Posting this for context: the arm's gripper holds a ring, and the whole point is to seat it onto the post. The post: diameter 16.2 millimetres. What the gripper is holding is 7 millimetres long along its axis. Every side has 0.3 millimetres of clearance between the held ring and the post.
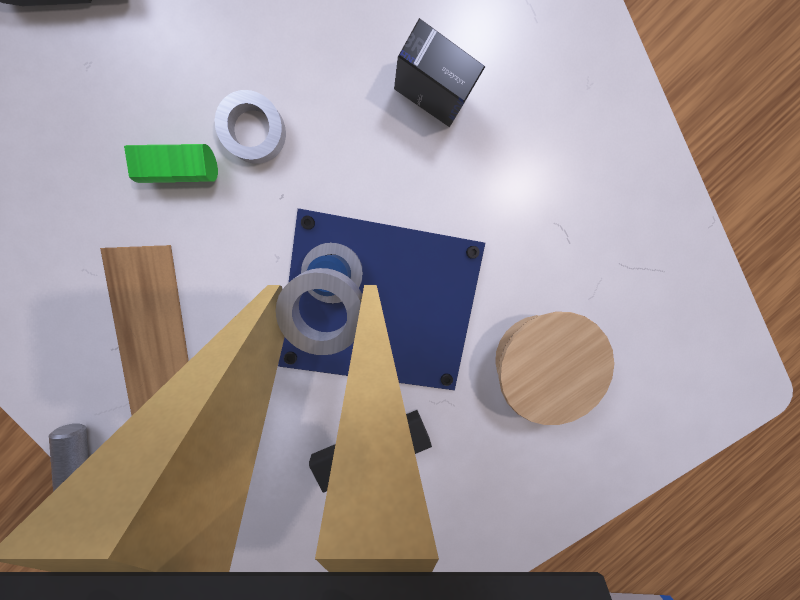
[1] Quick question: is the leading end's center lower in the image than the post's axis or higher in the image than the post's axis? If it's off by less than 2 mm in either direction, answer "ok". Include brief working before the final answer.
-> Leading end at (324,308), post at (326,276)
Gap along the axis ≈ 22.3 mm
Pushed straight on, it lands at (333,298)
Its miss has a component of 21.9 px toward the bottom of the picture
Scale that way ≈ 2.54 px/mm
Offset = 21.9 / 2.54 = 8.6 mm
So: Lower
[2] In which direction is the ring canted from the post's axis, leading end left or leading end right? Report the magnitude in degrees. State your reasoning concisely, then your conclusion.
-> Leading end at (324,308)
10 mm back along its center line: (317,319)
If it were straight, that would be at (319,314)
The difference has a component of 2.4 px left
At about 3.44 px/mm, that's 2.4 / 3.44 = 0.7 mm
Its back end leans asin(0.7 / 10) = 4° that way, so its leading end points right
So: Right, 4°
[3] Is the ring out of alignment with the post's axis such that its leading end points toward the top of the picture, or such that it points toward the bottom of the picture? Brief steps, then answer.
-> Leading end at (324,308)
10 mm back along its center line: (317,319)
If it were straight, that would be at (319,314)
The difference has a component of 4.7 px toward the bottom of the picture
At about 3.32 px/mm, that's 4.7 / 3.32 = 1.4 mm
Its back end leans asin(1.4 / 10) = 8° that way, so its leading end points toward the top of the picture
So: Up
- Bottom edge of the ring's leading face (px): (327,345)
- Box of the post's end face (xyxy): [310, 260, 342, 291]
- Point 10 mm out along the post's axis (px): (322,278)
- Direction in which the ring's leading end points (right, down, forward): [0.00, -0.29, 0.96]
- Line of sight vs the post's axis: 10°
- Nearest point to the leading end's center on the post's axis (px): (315,281)
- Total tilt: 9°
